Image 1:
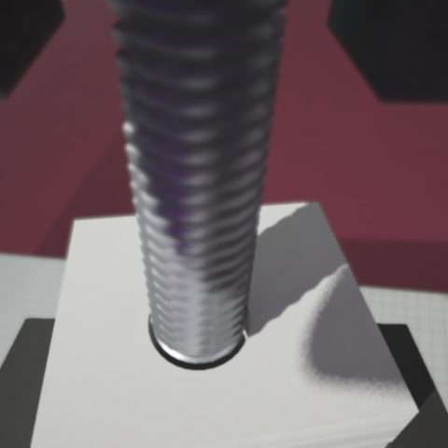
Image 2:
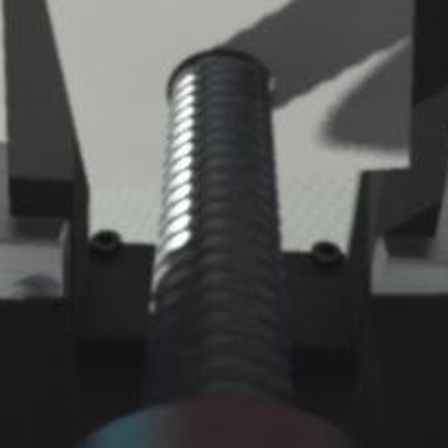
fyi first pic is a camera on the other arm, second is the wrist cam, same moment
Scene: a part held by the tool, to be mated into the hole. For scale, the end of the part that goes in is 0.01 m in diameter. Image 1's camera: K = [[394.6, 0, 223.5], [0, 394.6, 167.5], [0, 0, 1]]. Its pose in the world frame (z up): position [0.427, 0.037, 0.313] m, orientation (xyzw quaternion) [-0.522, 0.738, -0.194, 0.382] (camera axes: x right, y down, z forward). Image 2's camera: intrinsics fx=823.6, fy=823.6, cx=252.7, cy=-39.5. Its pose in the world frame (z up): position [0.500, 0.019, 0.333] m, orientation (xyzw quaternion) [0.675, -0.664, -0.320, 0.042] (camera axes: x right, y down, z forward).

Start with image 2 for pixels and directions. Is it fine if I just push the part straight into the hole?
Yes. It's lined up and straight, so guide it straight in.
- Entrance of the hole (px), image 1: (199, 318)
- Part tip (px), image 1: (199, 318)
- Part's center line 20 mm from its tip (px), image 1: (199, 171)
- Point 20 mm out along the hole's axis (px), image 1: (200, 172)
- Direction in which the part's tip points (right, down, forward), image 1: [-0.04, 0.78, 0.62]
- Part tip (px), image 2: (220, 95)
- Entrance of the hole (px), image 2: (221, 93)
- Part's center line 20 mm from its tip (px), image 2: (219, 259)
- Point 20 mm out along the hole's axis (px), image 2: (220, 257)
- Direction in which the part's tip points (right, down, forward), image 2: [-0.03, -0.49, 0.87]
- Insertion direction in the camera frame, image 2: [-0.03, -0.49, 0.87]
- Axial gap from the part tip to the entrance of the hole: 0.2 mm
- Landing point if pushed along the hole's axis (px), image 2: (220, 94)
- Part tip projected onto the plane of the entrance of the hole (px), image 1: (199, 319)
